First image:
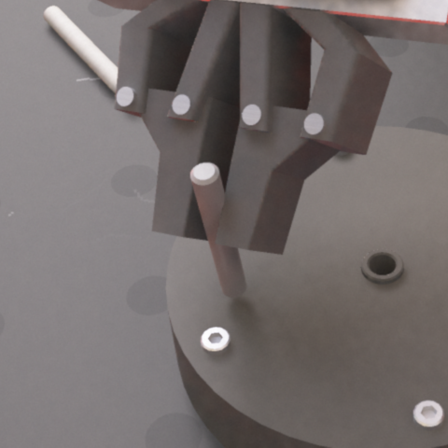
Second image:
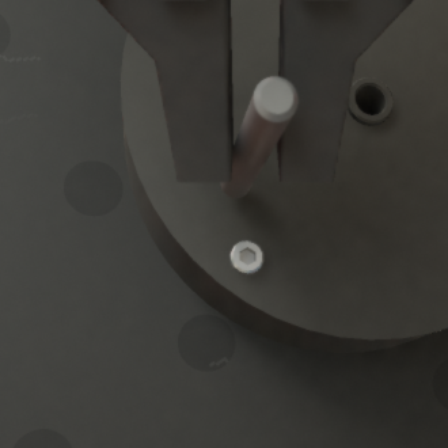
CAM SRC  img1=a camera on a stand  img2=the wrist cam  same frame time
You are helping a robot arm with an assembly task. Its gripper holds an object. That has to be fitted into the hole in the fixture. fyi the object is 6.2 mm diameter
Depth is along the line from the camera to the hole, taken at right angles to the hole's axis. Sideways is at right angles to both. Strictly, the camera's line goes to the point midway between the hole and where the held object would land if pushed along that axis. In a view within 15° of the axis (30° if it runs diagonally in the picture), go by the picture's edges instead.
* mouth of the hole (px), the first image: (382, 263)
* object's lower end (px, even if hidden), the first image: (234, 288)
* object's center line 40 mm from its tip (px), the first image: (208, 187)
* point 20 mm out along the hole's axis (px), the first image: (383, 208)
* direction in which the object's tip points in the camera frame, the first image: [0.05, 0.63, 0.77]
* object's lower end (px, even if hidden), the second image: (235, 184)
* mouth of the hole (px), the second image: (371, 99)
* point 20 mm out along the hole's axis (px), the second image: (408, 43)
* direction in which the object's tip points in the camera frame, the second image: [-0.16, -0.01, 0.99]
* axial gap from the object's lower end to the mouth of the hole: 0.4 mm
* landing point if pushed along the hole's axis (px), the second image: (234, 185)
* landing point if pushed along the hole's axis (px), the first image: (234, 289)
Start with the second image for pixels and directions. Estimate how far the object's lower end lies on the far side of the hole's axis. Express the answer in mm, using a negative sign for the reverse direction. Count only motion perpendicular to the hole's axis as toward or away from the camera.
-33.2
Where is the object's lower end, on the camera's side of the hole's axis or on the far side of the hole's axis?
camera's side
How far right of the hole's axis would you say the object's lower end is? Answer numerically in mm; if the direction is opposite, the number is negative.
-16.9
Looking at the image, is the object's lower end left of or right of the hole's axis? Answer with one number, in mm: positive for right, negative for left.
-16.9
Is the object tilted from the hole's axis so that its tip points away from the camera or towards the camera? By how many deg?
away, 7°
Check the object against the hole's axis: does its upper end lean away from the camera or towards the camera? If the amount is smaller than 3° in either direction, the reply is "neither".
towards
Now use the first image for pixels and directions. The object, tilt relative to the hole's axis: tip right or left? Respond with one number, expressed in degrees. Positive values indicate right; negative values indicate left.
4
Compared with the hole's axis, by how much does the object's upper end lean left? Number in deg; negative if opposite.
4
